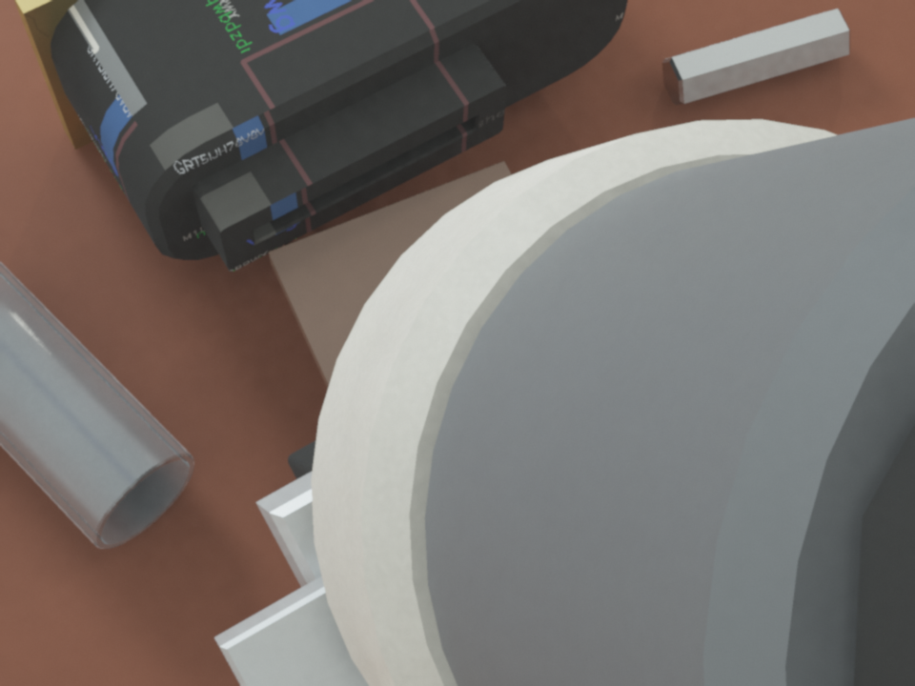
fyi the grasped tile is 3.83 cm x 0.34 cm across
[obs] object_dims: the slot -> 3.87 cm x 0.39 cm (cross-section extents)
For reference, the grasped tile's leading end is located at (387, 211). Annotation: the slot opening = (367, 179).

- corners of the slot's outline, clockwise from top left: (253, 231), (477, 116), (476, 129), (256, 243)
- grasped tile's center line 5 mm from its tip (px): (401, 237)
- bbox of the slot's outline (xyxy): [253, 116, 477, 243]
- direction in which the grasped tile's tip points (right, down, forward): [-0.41, -0.82, 0.40]
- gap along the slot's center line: 6.2 mm
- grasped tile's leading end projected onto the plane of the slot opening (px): (367, 179)
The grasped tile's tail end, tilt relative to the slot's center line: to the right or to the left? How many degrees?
left, 6°
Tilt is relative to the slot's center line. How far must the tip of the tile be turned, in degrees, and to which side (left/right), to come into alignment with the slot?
6 degrees, left
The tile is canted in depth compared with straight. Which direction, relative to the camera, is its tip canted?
Away from the camera
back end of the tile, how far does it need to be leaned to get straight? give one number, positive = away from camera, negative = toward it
+5°
